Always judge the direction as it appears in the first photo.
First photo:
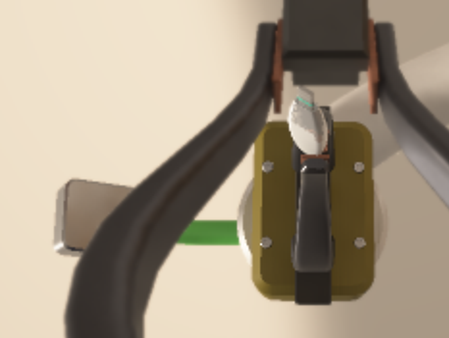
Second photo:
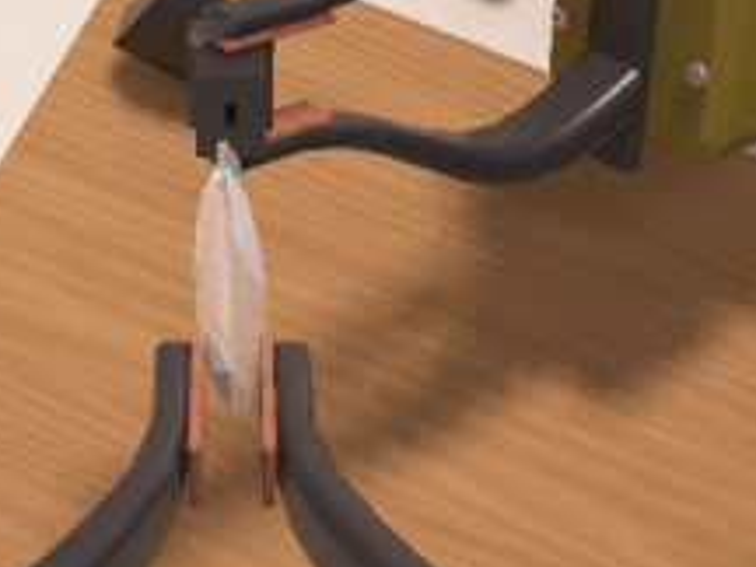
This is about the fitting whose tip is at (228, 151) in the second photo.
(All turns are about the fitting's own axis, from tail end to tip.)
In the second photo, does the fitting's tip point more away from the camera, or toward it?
away
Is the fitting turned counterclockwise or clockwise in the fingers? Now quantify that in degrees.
clockwise, 32 degrees
